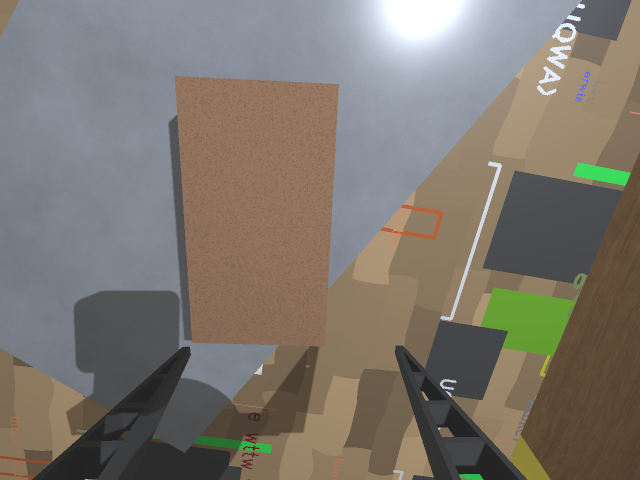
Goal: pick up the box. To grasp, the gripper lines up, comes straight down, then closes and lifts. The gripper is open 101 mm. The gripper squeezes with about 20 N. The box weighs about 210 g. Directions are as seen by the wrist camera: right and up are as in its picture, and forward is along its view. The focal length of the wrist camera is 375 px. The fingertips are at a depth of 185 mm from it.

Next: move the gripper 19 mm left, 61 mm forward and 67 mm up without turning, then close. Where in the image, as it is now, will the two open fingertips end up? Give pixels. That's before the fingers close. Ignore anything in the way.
(193, 220) and (347, 220)

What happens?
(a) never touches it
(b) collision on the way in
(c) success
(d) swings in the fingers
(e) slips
c

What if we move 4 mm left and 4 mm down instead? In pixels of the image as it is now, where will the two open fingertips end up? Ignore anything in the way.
(182, 358) and (387, 356)

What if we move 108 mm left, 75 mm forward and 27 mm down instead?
(70, 357) and (217, 356)
